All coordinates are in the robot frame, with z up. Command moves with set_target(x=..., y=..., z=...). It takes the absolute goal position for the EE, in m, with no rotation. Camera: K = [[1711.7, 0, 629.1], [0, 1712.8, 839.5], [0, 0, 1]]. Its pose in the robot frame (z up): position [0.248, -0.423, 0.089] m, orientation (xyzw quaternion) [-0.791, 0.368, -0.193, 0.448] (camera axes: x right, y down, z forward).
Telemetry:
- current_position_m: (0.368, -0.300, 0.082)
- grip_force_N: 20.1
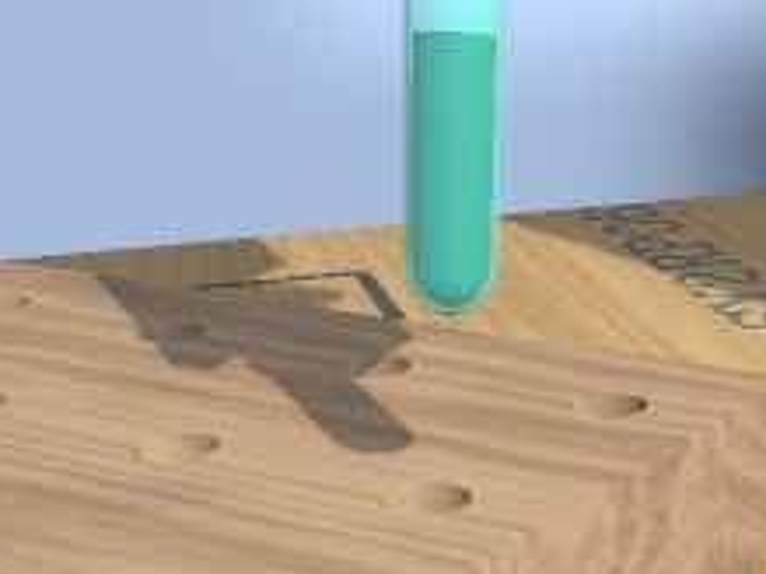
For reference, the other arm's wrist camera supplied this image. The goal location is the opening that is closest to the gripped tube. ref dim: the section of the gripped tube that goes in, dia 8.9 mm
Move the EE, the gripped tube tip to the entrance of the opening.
set_target(x=0.367, y=-0.295, z=0.063)
